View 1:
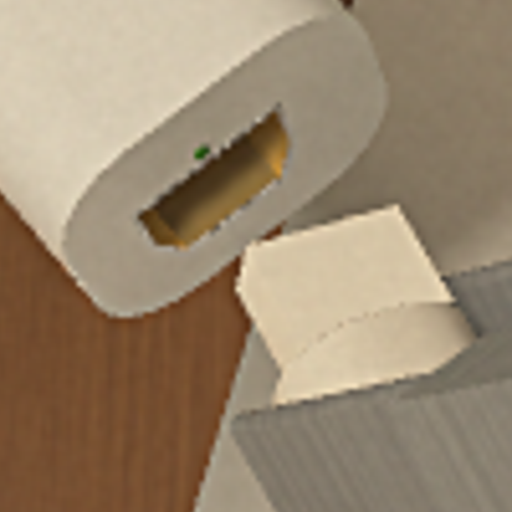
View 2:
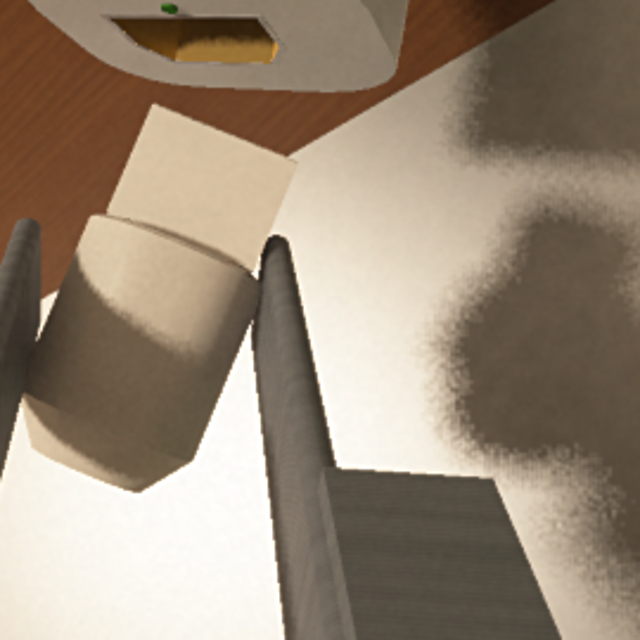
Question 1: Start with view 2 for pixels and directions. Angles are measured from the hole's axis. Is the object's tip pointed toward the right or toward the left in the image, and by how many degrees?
Toward the right, 12°
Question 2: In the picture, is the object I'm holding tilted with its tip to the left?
No
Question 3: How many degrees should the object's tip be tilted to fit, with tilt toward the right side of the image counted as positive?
-12°
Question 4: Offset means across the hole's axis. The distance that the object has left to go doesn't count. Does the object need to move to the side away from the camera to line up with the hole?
No
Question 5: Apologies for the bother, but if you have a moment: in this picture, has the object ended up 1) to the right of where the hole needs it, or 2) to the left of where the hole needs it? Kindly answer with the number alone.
1
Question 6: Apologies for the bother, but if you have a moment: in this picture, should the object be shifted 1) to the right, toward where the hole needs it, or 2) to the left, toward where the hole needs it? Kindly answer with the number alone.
2
